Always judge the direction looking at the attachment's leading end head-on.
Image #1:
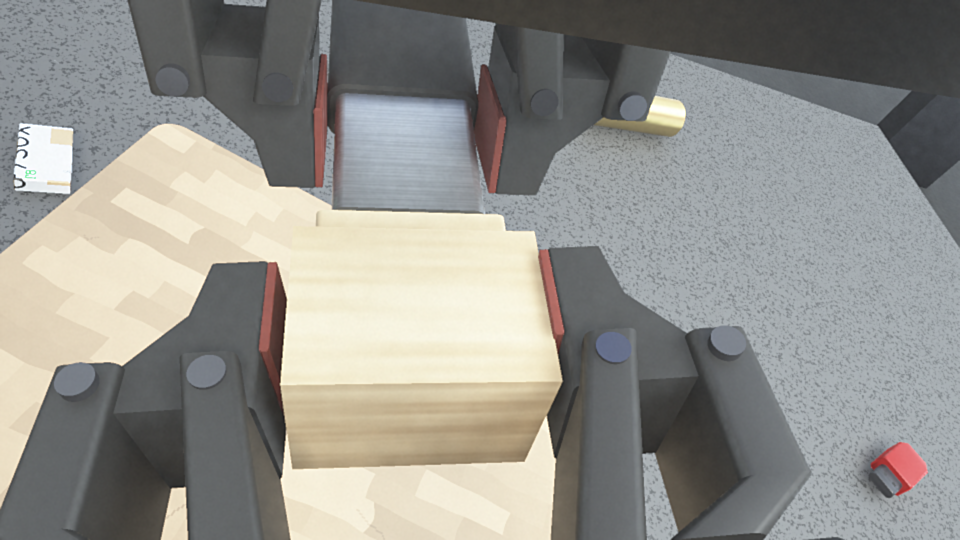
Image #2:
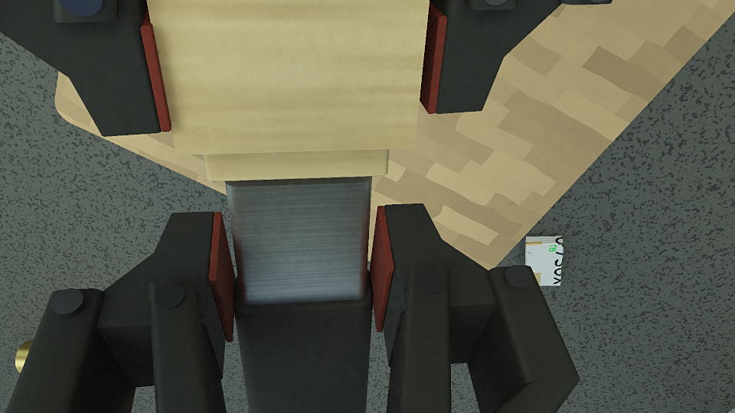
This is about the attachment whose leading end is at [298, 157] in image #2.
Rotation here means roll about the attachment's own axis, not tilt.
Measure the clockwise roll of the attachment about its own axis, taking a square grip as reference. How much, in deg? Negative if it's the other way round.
-6
